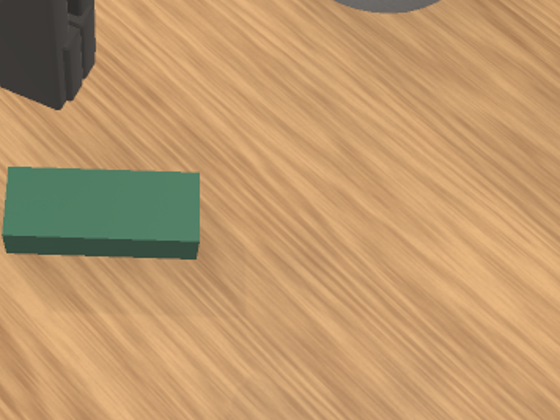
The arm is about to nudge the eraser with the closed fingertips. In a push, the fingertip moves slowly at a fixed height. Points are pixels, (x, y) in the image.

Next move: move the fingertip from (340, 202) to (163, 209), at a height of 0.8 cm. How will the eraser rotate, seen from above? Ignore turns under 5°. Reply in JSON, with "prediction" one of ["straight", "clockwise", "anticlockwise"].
{"prediction": "straight"}
